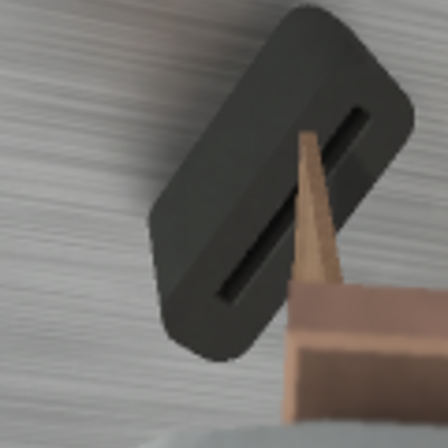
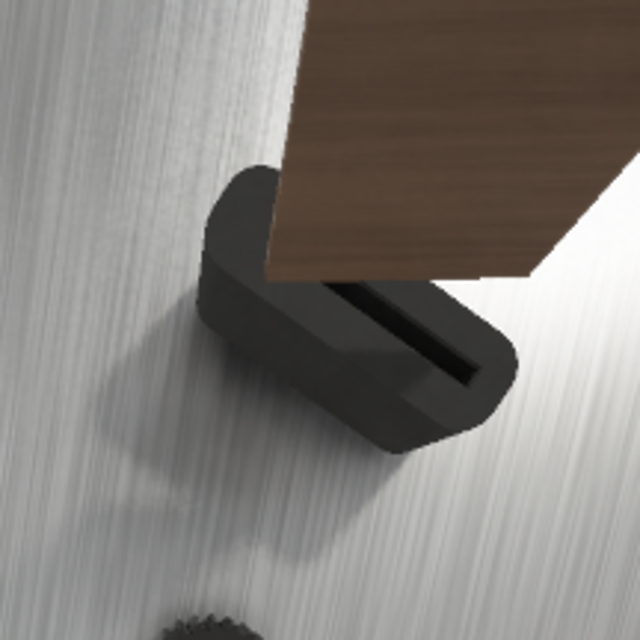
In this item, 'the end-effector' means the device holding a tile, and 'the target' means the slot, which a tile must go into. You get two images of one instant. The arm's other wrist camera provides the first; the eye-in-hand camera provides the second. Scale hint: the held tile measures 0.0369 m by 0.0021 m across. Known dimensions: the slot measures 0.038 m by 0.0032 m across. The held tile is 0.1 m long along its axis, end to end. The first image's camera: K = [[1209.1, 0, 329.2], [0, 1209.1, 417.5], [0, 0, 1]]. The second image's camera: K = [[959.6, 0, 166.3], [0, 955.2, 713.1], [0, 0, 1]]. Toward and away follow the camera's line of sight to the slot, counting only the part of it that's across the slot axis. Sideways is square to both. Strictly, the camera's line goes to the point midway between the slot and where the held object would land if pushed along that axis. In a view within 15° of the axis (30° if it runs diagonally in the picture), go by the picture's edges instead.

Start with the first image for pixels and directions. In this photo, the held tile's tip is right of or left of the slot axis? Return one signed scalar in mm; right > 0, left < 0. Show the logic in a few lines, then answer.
Tip at (301, 252), slot at (292, 209)
Gap along the axis ≈ 16.0 mm
Pushed straight in, it lands at (285, 213)
Its miss has a component of 8.4 px left
Scale that way ≈ 6.24 px/mm
Offset = 8.4 / 6.24 = 1.3 mm
Final answer: -1.3

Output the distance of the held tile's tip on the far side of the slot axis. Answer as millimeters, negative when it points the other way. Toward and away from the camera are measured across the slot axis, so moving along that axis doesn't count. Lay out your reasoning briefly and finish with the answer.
The first image: tip at (301, 252), slot at (292, 209)
The second image: tip at (395, 273), slot at (376, 308)
Let g be the gap along the axis, d the offset away from the first image's camera, and s the offset to the right in the first image
s ≈ -1.3 mm
In the first image it looks 6.3 mm out along the axis: 0.38 g + 0.92 d + 0.01 s = 6.3
In the second image it looks 4.9 mm out along the axis: 0.29 g - 0.88 d - 0.38 s = 4.9
Solving: g = 16.0 mm, d = 0.3 mm
Final answer: 0.3

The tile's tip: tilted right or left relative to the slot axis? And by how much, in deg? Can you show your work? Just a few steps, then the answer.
Tip at (301, 252)
10 mm back along its center line: (305, 281)
If it were straight, that would be at (312, 279)
The difference has a component of 7.9 px left
At about 7.03 px/mm, that's 7.9 / 7.03 = 1.1 mm
Its tail end leans asin(1.1 / 10) = 6° that way, so its tip points right
Final answer: 6° right

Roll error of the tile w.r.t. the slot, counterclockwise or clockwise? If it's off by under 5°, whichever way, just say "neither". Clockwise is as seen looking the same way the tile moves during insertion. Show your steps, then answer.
Across its tip, its midline runs from (294, 252) to (308, 252)
Matched to the slot, that would run from (295, 248) to (306, 255)
So it's rolled about 34° counterclockwise
Final answer: Counterclockwise
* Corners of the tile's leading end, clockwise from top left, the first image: (301, 131), (315, 132), (301, 360), (288, 359)
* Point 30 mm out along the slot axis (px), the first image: (325, 285)
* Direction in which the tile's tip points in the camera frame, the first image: [-0.07, -0.53, 0.84]
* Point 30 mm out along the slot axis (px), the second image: (427, 252)
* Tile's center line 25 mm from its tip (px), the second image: (438, 190)
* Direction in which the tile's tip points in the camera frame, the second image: [0.04, -0.07, 1.00]
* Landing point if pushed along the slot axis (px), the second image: (371, 301)

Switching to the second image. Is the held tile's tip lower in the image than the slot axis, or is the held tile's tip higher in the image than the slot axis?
Higher
